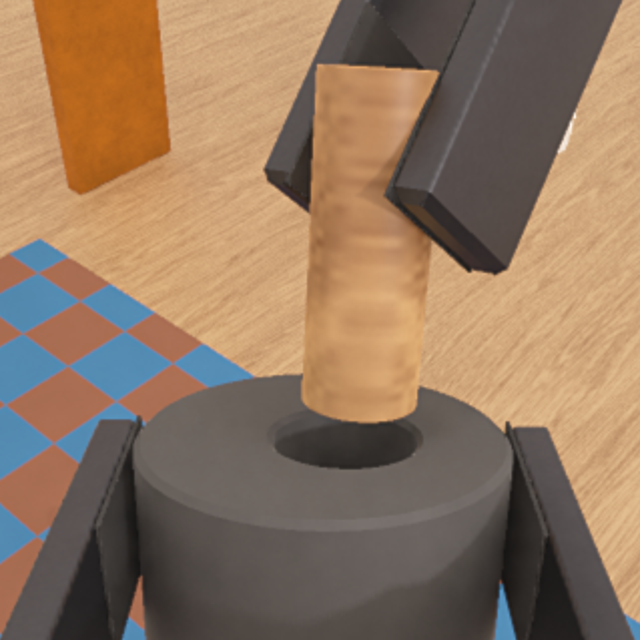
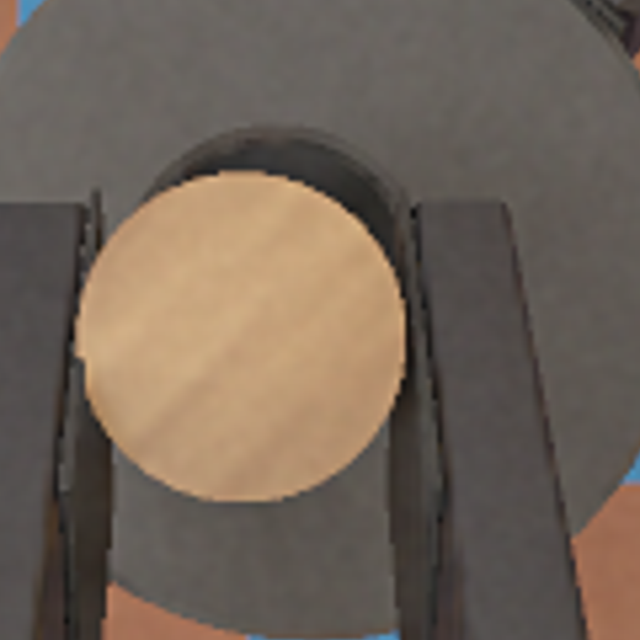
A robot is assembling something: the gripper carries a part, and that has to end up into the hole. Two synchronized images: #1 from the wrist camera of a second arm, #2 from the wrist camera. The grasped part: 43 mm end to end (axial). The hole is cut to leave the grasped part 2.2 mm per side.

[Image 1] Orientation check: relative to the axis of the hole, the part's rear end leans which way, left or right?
right
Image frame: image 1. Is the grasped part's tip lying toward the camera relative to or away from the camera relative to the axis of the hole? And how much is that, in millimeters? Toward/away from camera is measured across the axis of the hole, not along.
away, 1.2 mm
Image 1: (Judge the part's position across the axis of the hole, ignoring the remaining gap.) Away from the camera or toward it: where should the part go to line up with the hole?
Toward it
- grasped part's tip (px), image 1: (358, 399)
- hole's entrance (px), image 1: (344, 435)
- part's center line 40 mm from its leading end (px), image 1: (380, 94)
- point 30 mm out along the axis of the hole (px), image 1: (350, 218)
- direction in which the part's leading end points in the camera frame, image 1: [-0.05, 0.93, 0.37]
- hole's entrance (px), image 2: (276, 282)
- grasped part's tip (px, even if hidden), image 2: (269, 313)
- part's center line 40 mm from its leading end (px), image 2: (244, 335)
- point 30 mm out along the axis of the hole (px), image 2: (282, 283)
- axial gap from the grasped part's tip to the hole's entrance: 5.0 mm
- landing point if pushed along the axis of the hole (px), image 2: (268, 312)
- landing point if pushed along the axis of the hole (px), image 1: (357, 432)
